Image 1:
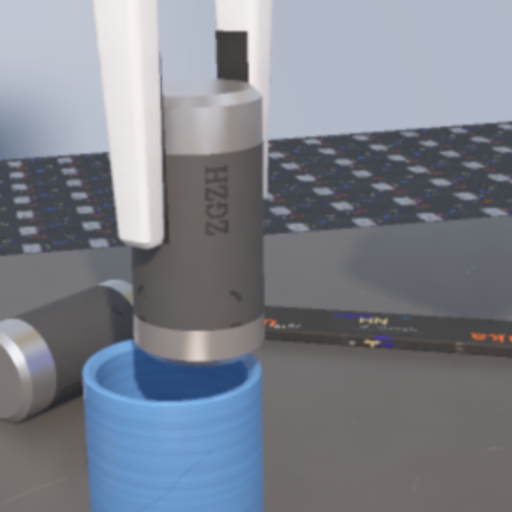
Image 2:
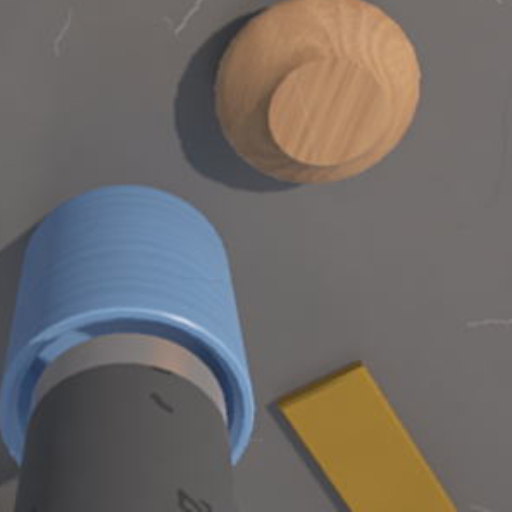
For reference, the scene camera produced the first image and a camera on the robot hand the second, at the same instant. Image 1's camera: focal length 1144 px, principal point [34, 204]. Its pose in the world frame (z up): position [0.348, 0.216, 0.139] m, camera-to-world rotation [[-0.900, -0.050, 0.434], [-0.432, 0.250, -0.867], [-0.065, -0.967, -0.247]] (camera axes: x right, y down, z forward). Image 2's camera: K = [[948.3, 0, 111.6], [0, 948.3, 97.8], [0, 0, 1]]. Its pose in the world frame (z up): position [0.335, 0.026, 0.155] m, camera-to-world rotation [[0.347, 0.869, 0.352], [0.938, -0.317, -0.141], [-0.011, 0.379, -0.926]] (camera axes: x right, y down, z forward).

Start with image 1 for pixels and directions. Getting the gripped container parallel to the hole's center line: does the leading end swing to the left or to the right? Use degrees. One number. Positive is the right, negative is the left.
+1

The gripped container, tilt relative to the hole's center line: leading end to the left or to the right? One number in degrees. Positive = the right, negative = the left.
-1

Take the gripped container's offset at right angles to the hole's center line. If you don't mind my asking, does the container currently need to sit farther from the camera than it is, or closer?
farther

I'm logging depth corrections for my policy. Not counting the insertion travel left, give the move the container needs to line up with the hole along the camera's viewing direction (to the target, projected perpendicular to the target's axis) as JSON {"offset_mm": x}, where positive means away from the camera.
{"offset_mm": 5.4}

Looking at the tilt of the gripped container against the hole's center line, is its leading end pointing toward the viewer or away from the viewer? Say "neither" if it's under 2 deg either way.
neither
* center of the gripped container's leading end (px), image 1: [198, 345]
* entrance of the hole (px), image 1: [171, 366]
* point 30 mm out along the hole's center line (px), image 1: [166, 237]
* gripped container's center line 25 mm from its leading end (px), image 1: [196, 234]
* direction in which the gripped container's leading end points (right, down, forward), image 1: [0.05, 0.97, 0.24]
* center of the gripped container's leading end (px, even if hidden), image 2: [127, 404]
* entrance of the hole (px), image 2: [125, 416]
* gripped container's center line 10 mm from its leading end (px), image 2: [126, 455]
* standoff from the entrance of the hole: 7.0 mm
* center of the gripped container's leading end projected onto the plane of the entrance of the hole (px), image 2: [127, 373]
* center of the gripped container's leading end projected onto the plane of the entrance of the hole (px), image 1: [199, 375]
